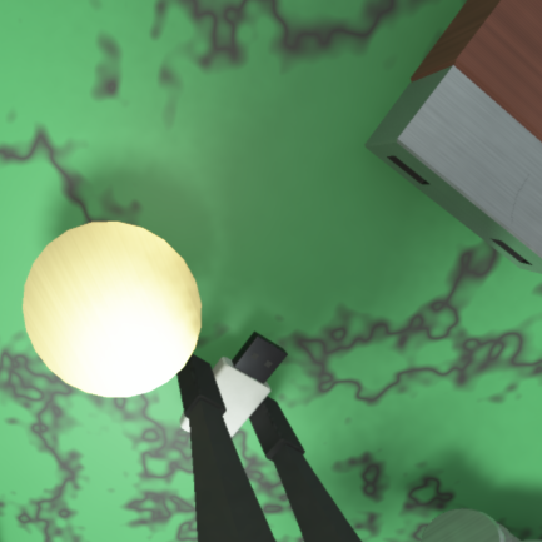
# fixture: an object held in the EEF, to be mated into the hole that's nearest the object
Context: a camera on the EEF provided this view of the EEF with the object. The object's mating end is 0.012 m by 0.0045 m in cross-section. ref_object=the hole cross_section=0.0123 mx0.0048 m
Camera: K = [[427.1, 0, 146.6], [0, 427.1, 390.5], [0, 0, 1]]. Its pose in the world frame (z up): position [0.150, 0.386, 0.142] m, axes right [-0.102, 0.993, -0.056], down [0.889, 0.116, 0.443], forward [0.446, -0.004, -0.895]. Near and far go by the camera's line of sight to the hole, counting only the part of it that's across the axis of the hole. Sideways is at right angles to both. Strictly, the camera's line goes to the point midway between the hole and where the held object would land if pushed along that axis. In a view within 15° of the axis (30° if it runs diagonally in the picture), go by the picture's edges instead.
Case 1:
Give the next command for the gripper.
Roll the object 5.5° counterclockwise, as seen from its tail end. Then slide it straight in.
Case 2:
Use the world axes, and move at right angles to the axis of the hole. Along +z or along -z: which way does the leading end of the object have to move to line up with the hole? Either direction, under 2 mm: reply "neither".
neither
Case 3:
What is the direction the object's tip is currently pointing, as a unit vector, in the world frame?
[-0.90, 0.43, 0.00]
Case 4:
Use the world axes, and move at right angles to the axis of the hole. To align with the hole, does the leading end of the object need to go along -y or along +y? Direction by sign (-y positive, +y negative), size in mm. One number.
0.0
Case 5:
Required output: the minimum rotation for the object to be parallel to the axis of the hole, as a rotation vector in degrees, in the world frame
[0, 0, 0]
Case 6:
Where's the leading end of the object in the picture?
(271, 342)
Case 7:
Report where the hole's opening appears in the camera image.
(408, 170)
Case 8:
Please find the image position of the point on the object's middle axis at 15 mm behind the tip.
(241, 379)
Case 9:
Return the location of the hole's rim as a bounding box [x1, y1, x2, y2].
[385, 155, 430, 184]
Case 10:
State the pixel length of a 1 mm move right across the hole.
4.0
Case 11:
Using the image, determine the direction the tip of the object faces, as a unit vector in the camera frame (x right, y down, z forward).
[0.52, -0.75, -0.41]
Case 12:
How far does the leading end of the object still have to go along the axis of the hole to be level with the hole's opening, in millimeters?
54.7 mm
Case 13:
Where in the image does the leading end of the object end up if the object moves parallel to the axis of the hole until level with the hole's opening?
(408, 170)
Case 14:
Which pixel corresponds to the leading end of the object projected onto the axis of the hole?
(271, 342)
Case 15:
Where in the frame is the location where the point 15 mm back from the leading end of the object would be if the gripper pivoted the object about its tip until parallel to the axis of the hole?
(241, 379)
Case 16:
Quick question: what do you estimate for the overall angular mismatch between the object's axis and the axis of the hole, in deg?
0.0
